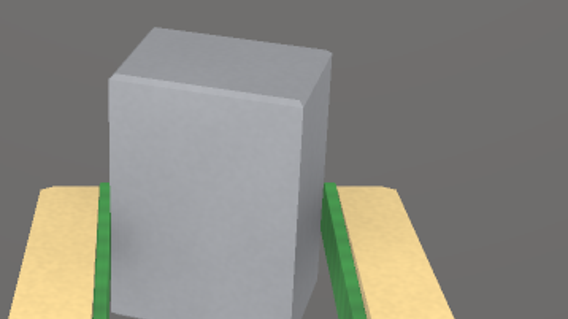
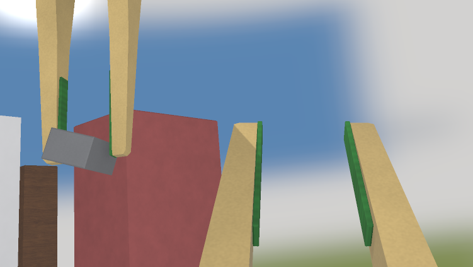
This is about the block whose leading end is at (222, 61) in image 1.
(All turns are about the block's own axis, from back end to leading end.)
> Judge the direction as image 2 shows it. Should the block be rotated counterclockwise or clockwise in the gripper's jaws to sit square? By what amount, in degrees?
Counterclockwise, 18.9 degrees
